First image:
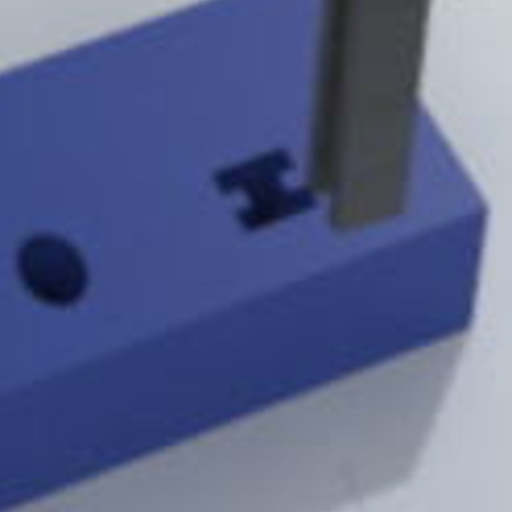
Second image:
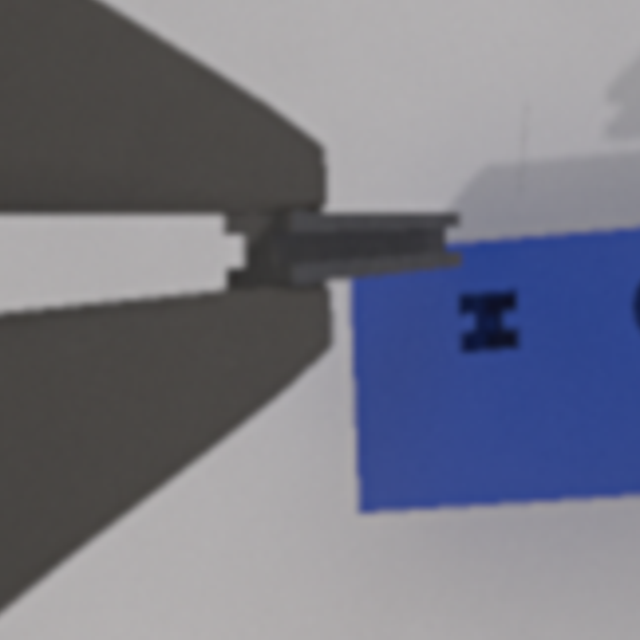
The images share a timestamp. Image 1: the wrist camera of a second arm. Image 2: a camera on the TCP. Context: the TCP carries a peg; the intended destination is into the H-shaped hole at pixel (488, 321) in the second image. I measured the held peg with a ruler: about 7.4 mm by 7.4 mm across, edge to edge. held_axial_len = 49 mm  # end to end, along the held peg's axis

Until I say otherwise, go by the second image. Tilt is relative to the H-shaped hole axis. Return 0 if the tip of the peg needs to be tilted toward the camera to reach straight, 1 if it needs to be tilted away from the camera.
1
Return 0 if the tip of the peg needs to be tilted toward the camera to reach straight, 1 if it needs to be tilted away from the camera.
1
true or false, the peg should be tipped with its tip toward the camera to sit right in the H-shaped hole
false
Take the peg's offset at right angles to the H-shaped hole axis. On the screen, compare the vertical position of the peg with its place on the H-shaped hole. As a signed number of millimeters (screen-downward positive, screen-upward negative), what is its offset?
-9.8 mm
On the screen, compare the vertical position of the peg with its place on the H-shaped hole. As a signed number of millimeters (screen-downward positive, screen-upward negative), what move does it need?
+9.8 mm
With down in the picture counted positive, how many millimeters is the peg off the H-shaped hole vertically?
-9.8 mm
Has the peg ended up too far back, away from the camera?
Yes
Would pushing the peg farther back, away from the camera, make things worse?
Yes
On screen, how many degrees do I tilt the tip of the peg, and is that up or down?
5.8°, down
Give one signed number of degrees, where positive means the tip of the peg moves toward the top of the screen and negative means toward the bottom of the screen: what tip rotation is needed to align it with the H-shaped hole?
-5.8
